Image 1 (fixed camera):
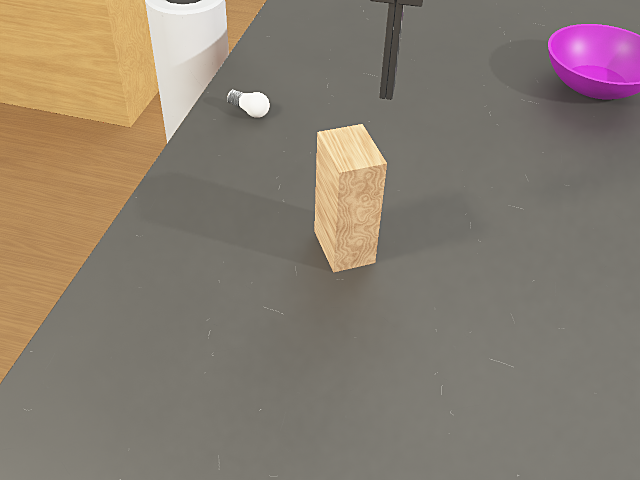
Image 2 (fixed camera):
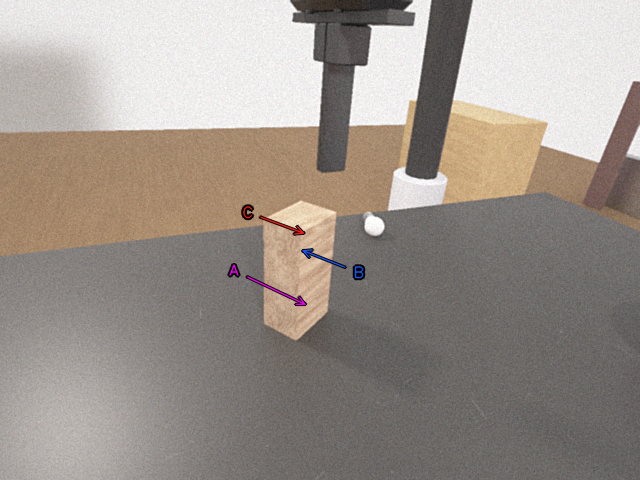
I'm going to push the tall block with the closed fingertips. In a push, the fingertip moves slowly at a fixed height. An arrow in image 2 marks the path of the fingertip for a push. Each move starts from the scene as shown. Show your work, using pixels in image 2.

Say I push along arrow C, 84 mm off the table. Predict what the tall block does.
Center of mass: [298, 270]
Path: [260, 217] to [303, 232]
The push is 84 mm up, and the edge of the base is 17 mm past the center of mass.
Tipping takes table friction over about 0.2, and most tables have more.
Answer: It starts to tip over.

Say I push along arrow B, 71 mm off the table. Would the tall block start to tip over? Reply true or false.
Center of mass: [298, 270]
Path: [345, 267] to [303, 250]
The push is 71 mm up, and the edge of the base is 17 mm past the center of mass.
Tipping takes table friction over about 0.2, and most tables have more.
Answer: true
